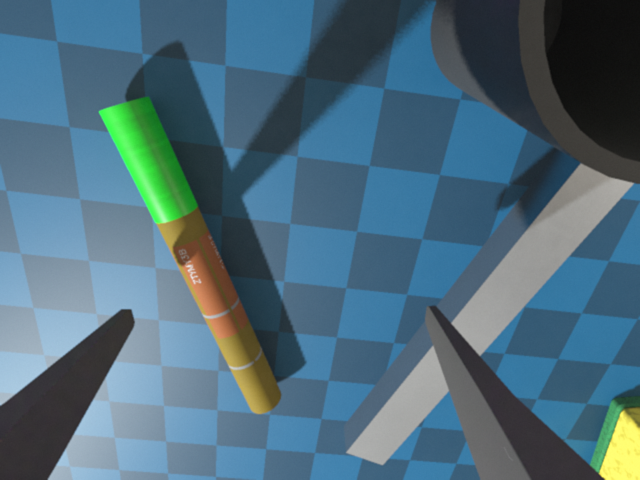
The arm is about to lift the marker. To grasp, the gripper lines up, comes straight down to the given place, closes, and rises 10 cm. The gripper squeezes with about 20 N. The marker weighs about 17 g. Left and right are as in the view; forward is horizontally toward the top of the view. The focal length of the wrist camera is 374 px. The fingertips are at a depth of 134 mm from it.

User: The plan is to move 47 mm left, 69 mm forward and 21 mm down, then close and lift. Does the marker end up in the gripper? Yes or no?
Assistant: Yes
